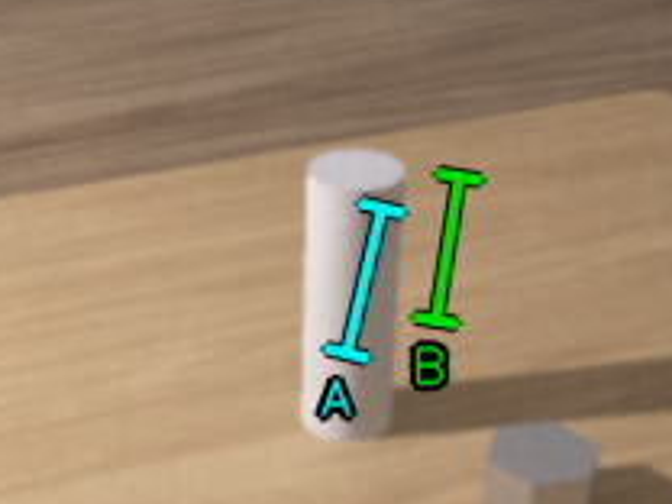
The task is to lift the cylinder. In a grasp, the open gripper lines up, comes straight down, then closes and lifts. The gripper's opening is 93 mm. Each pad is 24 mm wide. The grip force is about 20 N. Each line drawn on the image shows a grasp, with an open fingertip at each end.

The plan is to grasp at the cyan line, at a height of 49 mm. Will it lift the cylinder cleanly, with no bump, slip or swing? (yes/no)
yes
